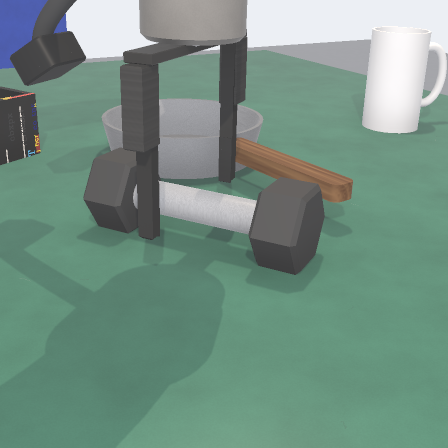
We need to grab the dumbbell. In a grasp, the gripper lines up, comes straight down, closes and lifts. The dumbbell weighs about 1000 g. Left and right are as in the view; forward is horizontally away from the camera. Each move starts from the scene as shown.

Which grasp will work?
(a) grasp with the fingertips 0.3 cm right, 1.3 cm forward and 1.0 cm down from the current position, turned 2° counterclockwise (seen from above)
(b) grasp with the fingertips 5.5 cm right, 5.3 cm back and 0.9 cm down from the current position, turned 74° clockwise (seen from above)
(a)
